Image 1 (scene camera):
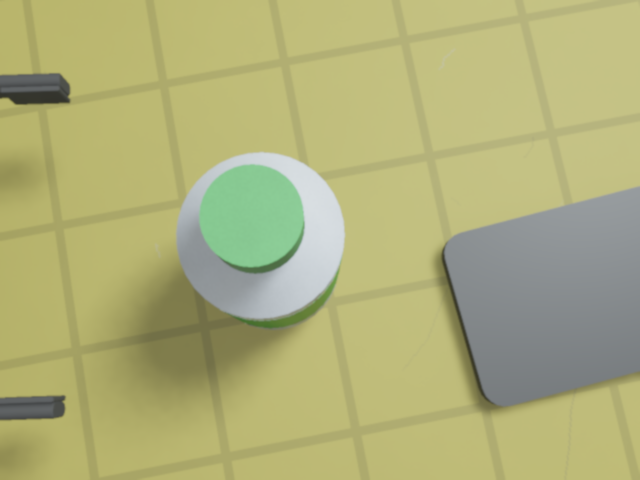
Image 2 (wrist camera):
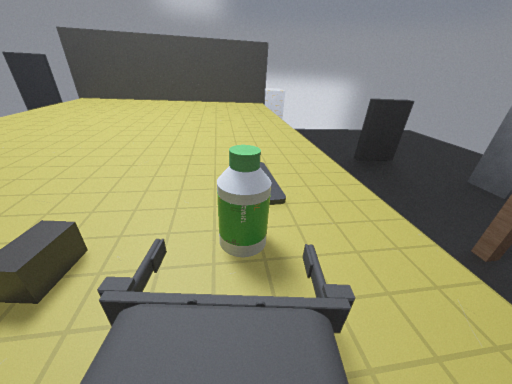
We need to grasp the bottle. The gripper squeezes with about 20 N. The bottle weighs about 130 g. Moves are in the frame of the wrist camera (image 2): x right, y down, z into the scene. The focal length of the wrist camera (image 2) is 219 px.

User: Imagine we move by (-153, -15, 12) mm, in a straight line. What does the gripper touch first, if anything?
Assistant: Nothing

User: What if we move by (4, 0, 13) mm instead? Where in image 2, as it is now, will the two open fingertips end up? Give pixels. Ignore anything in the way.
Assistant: (177, 241) and (304, 245)

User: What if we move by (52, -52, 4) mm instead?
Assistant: (238, 173) and (372, 179)
